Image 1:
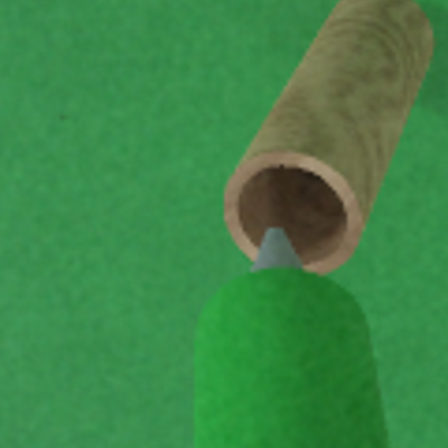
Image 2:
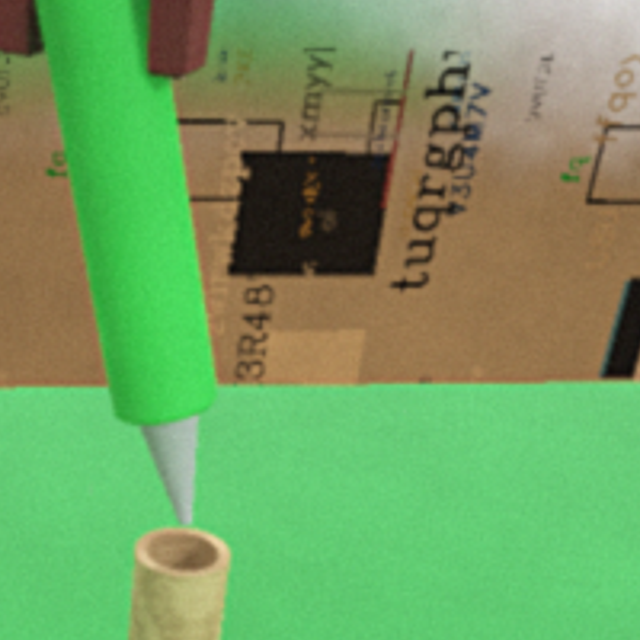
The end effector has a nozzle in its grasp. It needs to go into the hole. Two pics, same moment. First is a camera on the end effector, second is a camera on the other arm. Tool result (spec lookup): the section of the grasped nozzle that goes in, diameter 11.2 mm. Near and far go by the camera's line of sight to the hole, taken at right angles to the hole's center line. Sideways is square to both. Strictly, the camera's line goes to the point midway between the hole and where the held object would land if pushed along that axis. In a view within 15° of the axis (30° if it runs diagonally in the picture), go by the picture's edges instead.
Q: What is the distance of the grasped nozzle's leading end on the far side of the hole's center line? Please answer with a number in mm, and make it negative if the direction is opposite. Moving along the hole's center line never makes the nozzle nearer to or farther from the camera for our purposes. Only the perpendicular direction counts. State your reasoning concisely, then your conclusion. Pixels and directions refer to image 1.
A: Image 1: leading end at [275, 235], hole at [291, 215]
Image 2: leading end at [185, 522], hole at [182, 551]
Let g be the gap along the axis, d the offset away from image 1's camera, and s the offset to the right in image 1
s ≈ -0.7 mm
In image 1 it looks 2.9 mm out along the axis: 0.53 g + 0.85 d = 2.9
In image 2 it looks 5.1 mm out along the axis: 0.86 g + 0.34 d + 0.38 s = 5.1
Solving: g = 6.5 mm, d = -0.6 mm
Final answer: -0.6
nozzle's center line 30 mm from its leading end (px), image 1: [286, 385]
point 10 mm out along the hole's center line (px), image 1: [271, 257]
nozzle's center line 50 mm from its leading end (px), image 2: [137, 240]
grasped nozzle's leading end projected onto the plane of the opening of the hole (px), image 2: [182, 554]
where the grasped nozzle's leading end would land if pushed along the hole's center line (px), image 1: [288, 208]
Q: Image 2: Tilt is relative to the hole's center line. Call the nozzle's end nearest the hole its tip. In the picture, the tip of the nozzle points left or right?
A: right
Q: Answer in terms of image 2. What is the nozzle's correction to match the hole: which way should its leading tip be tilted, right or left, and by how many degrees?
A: Left, 14 degrees
